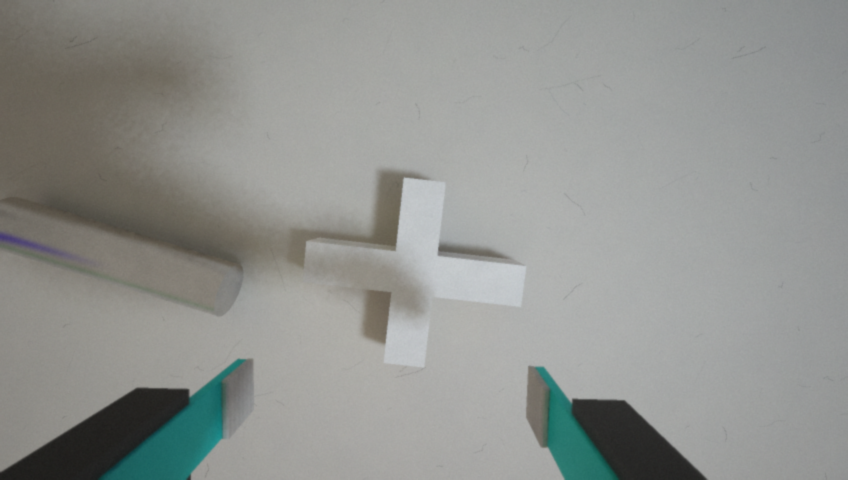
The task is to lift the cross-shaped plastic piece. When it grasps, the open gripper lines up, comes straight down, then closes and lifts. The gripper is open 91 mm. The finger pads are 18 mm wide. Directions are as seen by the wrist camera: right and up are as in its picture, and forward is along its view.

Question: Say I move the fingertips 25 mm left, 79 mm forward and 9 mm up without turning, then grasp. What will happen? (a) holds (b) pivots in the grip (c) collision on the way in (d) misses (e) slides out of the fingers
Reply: a

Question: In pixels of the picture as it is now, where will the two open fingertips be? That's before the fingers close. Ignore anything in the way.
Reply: [268, 314] and [441, 318]

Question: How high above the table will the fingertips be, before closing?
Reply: 8 mm
